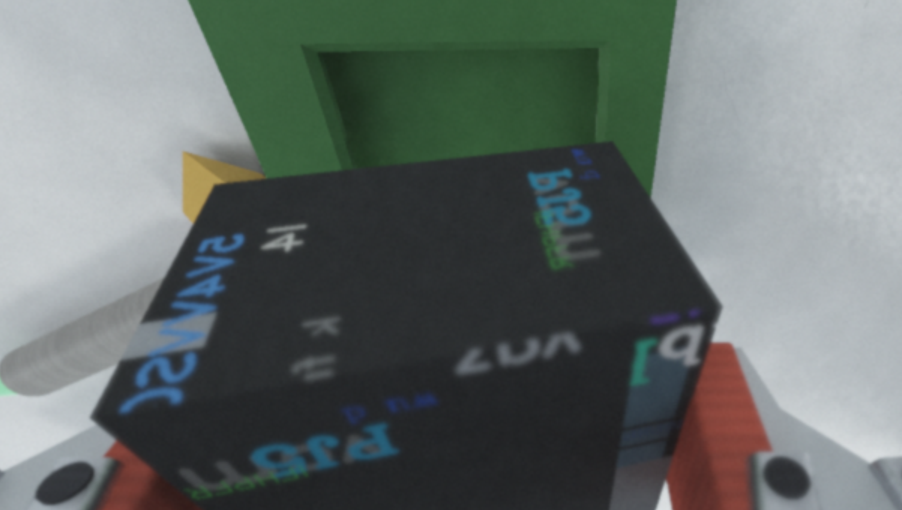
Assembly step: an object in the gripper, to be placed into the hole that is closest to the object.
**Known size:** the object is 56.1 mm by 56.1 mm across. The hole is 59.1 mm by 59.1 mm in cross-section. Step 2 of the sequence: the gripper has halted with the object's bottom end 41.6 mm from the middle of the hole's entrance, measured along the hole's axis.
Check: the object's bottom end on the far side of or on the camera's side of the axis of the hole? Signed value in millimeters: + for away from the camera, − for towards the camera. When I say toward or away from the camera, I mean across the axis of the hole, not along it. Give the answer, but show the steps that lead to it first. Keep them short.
Leading end at [456, 299], hole at [475, 181]
Gap along the axis ≈ 41.6 mm
Pushed straight in, it lands at [477, 188]
Its miss has a component of 5.9 px away from the camera
Scale that way ≈ 3.57 px/mm
Offset = 5.9 / 3.57 = 1.7 mm
So: 1.7
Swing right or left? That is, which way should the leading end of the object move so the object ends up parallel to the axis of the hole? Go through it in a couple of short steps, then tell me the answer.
Leading end at [456, 299]
30 mm back along its center line: [471, 444]
If it were straight, that would be at [428, 443]
The difference has a component of 43.0 px right
At about 7.29 px/mm, that's 43.0 / 7.29 = 5.9 mm
Its rear end leans asin(5.9 / 30) = 11° that way, so its leading end points left
So: right
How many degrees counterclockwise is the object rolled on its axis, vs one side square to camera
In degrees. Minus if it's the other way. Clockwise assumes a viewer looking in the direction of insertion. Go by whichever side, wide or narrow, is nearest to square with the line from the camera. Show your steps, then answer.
Across its leading end, its midline runs from [293, 324] to [601, 276]
Square to the camera, that would run from [289, 316] to [601, 283]
So it's rolled about 4° counterclockwise
So: 4
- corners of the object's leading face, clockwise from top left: [214, 183], [612, 140], [595, 365], [343, 413]
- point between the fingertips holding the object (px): [472, 395]
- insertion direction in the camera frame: [-0.04, -0.65, 0.75]
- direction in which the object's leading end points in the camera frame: [-0.23, -0.67, 0.70]
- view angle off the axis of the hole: 29°
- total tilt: 11°
